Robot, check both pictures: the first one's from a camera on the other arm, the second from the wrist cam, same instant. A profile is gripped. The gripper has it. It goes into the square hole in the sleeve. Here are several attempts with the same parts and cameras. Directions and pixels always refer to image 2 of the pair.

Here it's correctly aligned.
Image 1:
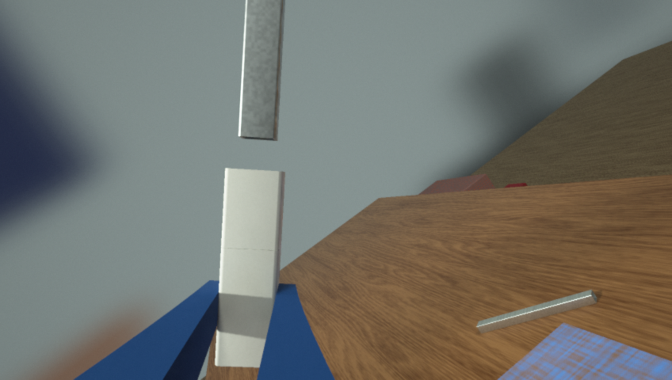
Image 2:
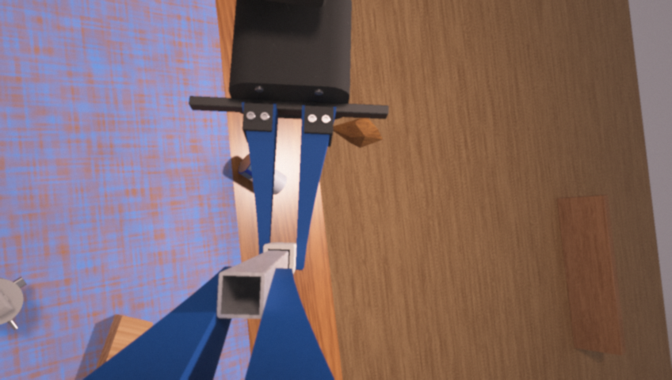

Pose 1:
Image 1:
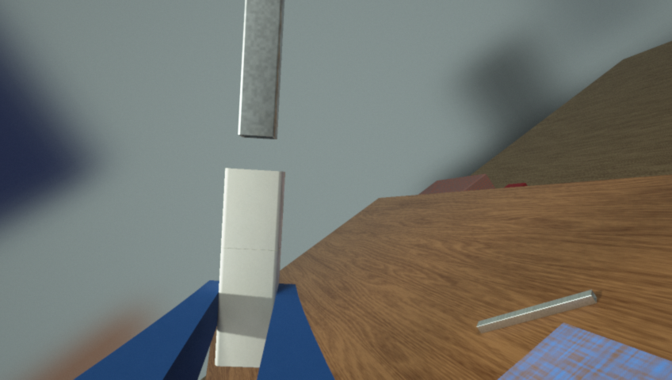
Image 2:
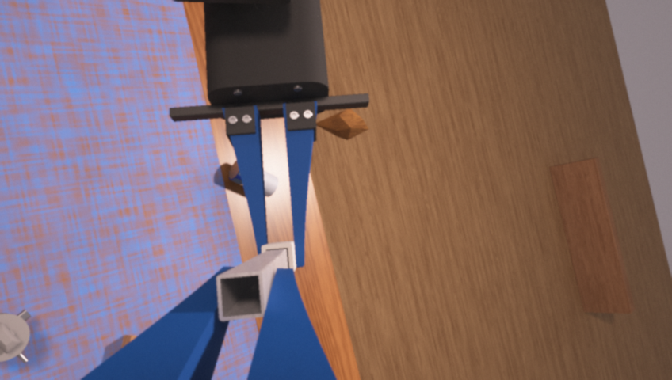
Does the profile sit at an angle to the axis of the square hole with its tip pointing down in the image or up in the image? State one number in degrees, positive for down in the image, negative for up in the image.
-0.2
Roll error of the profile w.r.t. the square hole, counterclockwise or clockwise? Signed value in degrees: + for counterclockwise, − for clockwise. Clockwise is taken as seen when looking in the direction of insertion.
0.0
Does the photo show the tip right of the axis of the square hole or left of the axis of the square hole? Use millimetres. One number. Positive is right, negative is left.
0.1
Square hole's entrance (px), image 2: (277, 259)

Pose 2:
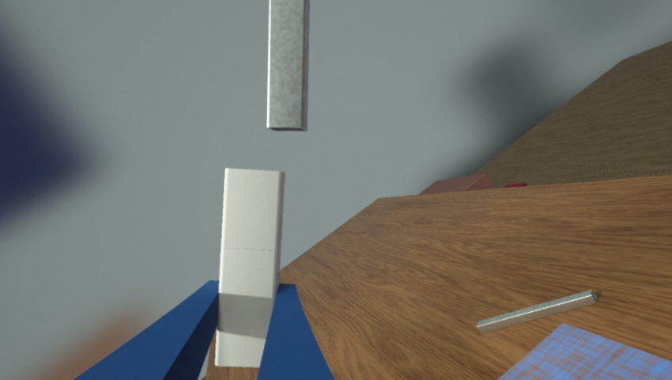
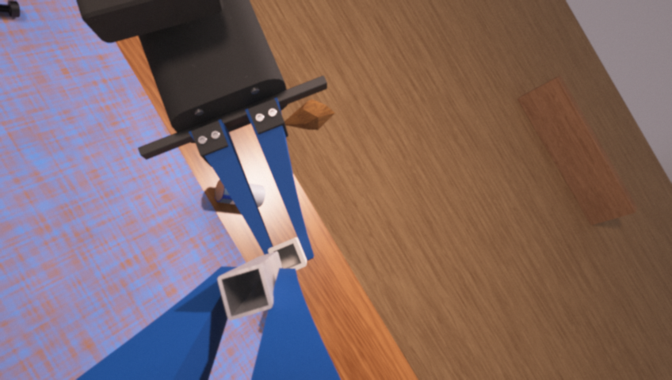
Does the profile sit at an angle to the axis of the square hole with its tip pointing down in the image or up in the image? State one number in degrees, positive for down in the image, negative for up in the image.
0.9
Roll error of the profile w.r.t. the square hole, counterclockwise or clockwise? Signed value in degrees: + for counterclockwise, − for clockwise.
-6.5
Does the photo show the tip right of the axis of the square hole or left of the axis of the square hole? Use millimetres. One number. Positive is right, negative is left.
-7.5
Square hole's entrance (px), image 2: (287, 257)
